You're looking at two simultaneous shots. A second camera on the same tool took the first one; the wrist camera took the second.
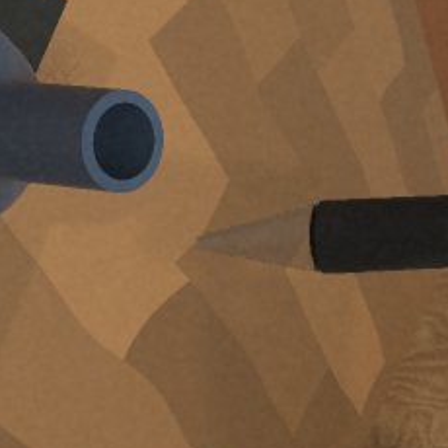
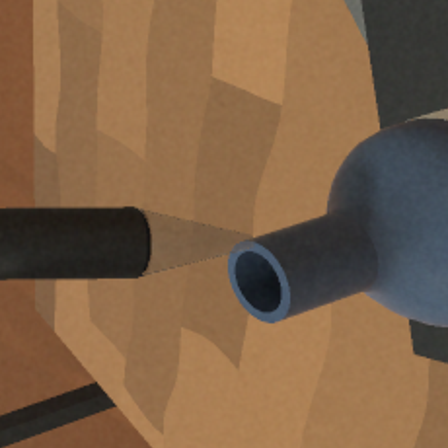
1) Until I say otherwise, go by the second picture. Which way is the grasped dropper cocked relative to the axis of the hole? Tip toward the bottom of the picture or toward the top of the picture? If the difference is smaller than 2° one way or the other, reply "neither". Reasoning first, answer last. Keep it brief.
Tip at [251, 241]
30 mm back along its center line: [73, 243]
If it were straight, that would be at [94, 292]
The difference has a component of 54.5 px toward the top of the picture
At about 6.19 px/mm, that's 54.5 / 6.19 = 8.8 mm
Its tail end leans asin(8.8 / 30) = 17° that way, so its tip points toward the bottom of the picture
So: Down
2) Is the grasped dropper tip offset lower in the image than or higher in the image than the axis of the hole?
Higher
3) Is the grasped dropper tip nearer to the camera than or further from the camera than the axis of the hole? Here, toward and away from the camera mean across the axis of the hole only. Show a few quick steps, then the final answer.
The second picture: tip at [251, 241], hole at [257, 281]
The first picture: tip at [198, 242], hole at [125, 141]
Let g be the gap along the axis, d the offset away from the second picture's camera, and s the offset downward in the second picture
s ≈ -7.0 mm
In the second picture it looks -1.7 mm out along the axis: 0.81 g + 0.58 d + 0.02 s = -1.7
In the first picture it looks 15.0 mm across the axis (down is positive): -1.0 d + 0.01 s = 15.0
Solving: g = 8.9 mm, d = -15.1 mm
So: Nearer
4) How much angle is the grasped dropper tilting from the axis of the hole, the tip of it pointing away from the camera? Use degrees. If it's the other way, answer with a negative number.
-8
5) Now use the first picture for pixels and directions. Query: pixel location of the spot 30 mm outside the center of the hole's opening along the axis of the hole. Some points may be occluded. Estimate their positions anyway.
[298, 158]
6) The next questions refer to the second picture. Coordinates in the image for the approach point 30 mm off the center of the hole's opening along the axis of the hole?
[117, 329]
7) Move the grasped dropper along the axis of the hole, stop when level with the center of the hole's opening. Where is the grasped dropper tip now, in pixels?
[294, 227]
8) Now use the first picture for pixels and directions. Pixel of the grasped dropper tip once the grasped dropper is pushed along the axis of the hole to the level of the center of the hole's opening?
[151, 236]
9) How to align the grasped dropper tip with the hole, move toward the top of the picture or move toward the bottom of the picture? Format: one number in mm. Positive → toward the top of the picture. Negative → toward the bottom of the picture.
+14.5
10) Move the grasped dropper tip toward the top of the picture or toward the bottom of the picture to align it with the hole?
Up
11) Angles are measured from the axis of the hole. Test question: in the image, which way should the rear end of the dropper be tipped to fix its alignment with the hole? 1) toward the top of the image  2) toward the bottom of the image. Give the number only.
2
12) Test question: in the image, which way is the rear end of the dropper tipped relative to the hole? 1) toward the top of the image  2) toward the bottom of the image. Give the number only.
1
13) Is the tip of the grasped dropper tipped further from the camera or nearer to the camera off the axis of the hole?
Nearer
